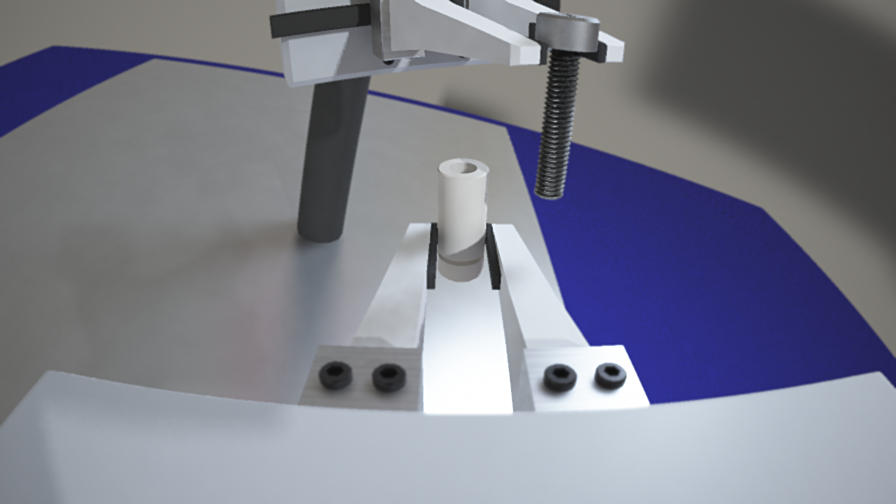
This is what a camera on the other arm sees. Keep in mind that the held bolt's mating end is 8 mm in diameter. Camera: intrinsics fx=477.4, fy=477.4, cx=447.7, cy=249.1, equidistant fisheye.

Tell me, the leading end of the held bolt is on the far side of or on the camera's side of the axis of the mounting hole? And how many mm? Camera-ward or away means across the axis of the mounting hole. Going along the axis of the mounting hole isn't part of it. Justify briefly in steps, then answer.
Leading end at (548, 193), mounting hole at (463, 167)
Gap along the axis ≈ 0.7 mm
Pushed straight in, it lands at (548, 195)
Its miss has a component of 21.7 px towards the camera
Scale that way ≈ 1.49 px/mm
Offset = 21.7 / 1.49 = 14.6 mm
=> camera's side, 14.6 mm
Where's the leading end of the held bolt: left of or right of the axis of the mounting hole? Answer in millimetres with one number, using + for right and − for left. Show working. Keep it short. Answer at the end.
Leading end at (548, 193), mounting hole at (463, 167)
Gap along the axis ≈ 0.7 mm
Pushed straight in, it lands at (548, 195)
Its miss has a component of 86.7 px right
Scale that way ≈ 3.54 px/mm
Offset = 86.7 / 3.54 = 24.5 mm
=> 24.5
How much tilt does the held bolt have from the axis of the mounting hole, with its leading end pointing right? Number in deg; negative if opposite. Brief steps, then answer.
Leading end at (548, 193)
30 mm back along its center line: (562, 83)
If it were straight, that would be at (560, 84)
The difference has a component of 2.2 px right
At about 4.06 px/mm, that's 2.2 / 4.06 = 0.5 mm
Its back end leans asin(0.5 / 30) = 1° that way, so its leading end points left
=> -1
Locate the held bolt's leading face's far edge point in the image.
(547, 187)
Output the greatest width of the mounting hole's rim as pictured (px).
28 px
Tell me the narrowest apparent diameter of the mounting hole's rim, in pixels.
11 px
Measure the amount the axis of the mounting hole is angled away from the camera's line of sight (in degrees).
66°
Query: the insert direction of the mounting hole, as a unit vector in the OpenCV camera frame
[-0.01, 0.83, 0.55]
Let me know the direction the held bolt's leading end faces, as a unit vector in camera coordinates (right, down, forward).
[-0.03, 0.85, 0.53]
